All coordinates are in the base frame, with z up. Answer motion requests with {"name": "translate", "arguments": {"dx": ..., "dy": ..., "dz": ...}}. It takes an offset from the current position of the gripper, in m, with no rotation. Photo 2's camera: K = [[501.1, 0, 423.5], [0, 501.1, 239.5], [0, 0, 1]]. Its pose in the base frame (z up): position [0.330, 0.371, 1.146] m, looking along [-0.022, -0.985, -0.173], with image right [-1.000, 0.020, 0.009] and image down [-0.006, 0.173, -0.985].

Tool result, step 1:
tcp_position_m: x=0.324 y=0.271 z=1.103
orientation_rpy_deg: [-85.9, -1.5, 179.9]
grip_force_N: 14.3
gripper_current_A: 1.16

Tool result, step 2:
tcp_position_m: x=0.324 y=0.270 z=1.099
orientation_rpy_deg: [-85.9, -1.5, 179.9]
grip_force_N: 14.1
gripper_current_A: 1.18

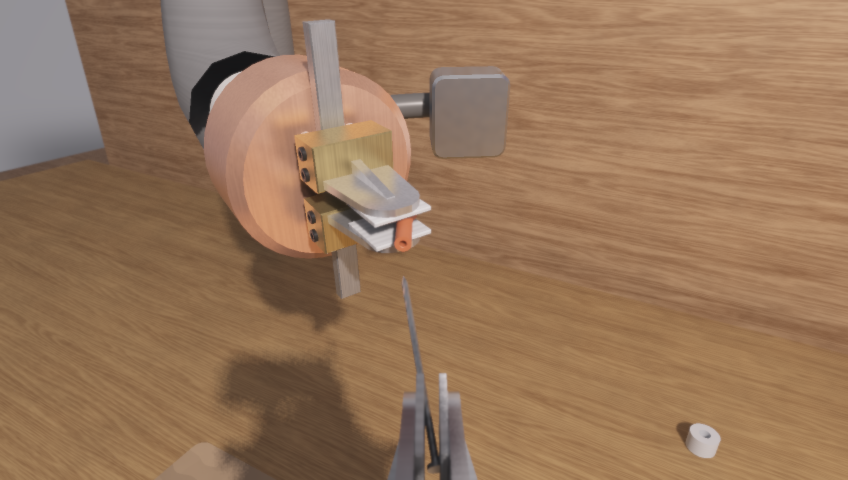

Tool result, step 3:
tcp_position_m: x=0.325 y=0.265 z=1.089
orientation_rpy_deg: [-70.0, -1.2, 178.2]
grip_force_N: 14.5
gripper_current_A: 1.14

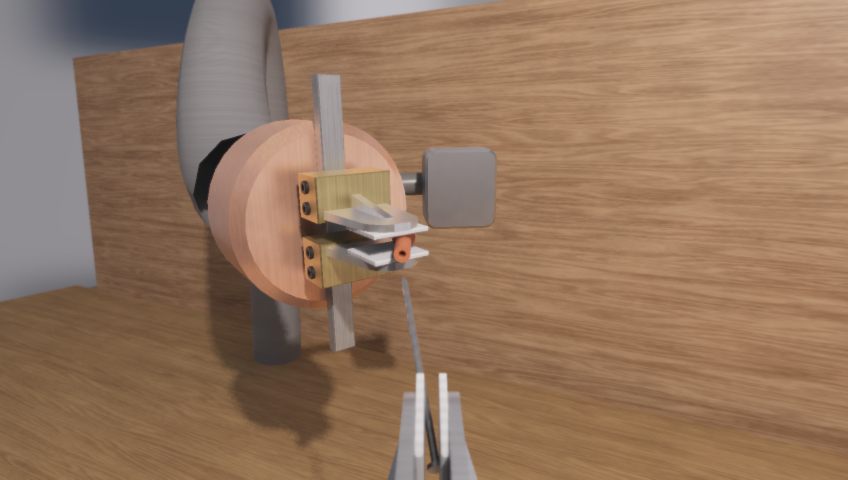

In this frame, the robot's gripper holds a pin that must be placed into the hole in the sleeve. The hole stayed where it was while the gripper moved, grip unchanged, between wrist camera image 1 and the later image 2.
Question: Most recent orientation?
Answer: [-70.0, -1.2, 178.2]

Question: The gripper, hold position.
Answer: {"name": "translate", "arguments": {"dx": 0.000, "dy": 0.000, "dz": 0.000}}
